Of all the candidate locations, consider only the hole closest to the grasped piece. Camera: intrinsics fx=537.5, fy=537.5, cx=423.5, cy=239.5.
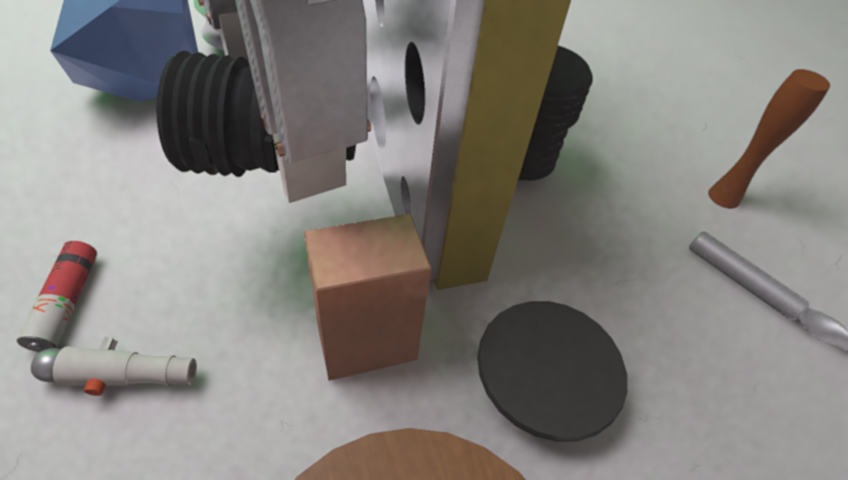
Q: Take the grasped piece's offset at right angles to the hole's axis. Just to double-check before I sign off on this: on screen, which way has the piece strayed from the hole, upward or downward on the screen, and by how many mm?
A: Downward, 14.9 mm
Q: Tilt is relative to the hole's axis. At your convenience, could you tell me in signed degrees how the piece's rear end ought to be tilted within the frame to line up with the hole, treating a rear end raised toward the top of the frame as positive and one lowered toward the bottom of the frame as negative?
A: -11.4°
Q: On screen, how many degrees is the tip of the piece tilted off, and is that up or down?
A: 11.4°, down
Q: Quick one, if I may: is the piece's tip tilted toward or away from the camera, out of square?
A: Toward
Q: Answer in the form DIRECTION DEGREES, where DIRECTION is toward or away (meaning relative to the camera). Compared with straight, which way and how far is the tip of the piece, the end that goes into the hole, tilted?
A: toward 12.3
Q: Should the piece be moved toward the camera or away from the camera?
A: toward the camera
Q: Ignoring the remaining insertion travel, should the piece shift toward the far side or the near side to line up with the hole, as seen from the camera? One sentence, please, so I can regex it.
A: It should shift toward the near side.
